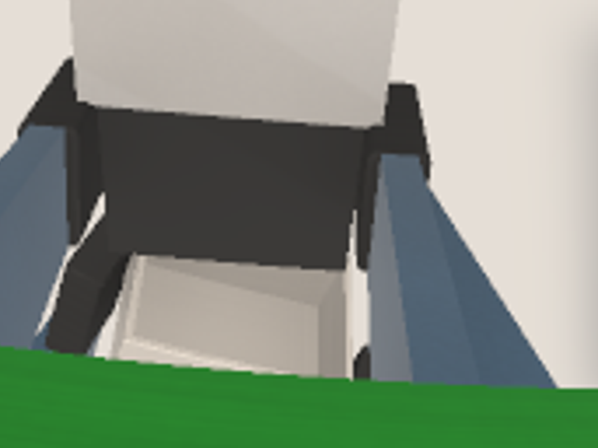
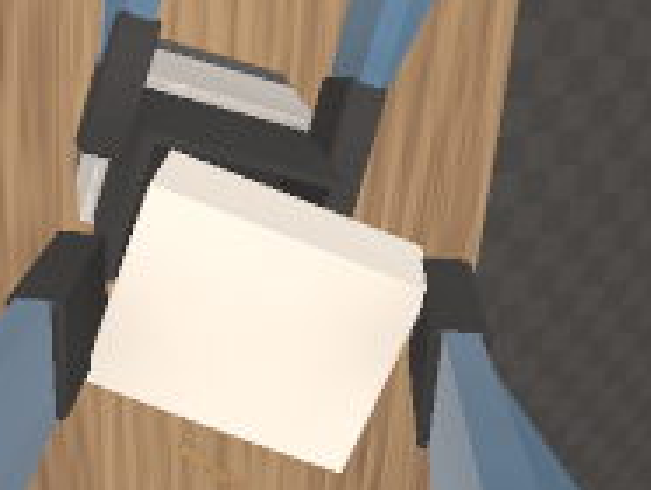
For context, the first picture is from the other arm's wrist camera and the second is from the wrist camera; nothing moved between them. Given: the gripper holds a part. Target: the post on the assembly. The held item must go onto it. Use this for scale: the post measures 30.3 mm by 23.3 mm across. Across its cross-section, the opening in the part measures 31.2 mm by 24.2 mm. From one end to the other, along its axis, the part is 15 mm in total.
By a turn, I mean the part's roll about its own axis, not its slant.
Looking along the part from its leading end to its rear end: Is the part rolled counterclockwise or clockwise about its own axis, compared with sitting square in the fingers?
counterclockwise
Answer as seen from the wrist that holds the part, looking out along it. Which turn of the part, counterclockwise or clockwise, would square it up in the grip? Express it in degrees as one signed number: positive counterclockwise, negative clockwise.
+18.0
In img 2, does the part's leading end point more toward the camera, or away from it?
away
